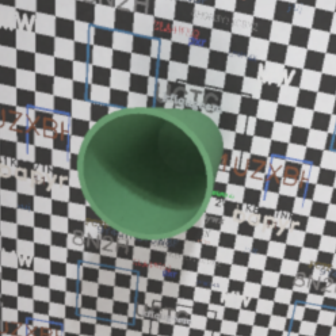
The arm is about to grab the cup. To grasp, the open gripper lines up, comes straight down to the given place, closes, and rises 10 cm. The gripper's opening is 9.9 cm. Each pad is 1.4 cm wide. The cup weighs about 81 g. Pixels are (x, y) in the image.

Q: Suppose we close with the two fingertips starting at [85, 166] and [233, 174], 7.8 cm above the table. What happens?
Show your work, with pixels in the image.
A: Way in: clear.
The fingers overlap it by 3.2 cm from their tips.
Width at the pads: 7.9 cm
Once gripped, the pads press on it head-on.
Weight: about 81 g
Center of mass: [171, 157], 0.3 cm horizontally from the middle of where it's gripped
The pads can hold that.
Answer: It's held firmly, and lifts cleanly.
